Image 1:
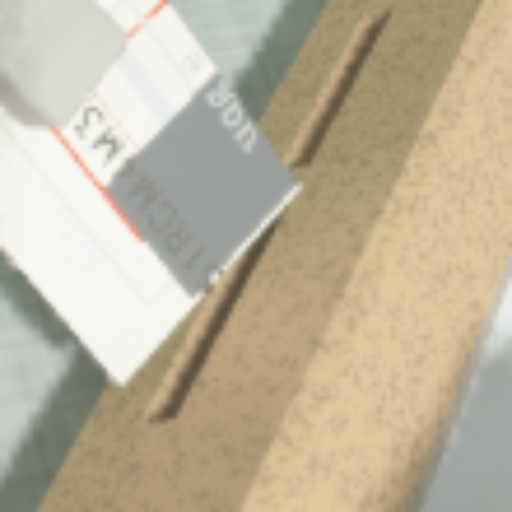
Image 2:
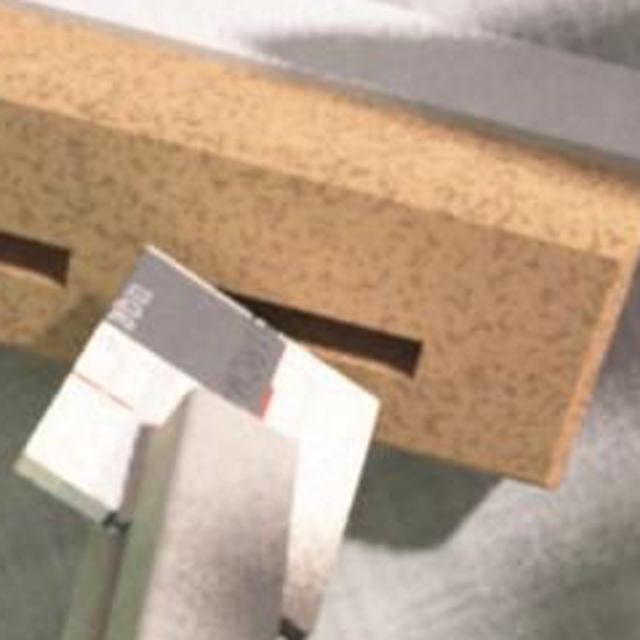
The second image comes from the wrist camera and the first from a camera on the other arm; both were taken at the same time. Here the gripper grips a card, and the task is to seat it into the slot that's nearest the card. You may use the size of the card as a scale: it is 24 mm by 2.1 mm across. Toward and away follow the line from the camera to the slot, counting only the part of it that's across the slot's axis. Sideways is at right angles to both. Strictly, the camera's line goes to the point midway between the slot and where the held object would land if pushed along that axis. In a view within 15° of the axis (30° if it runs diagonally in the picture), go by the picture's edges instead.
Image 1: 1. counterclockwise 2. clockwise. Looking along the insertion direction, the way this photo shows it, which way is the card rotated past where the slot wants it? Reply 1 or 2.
2
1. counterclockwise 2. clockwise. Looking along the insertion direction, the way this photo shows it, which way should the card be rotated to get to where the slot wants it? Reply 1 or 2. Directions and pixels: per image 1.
1
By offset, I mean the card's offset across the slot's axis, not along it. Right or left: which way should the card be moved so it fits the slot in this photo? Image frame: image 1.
left
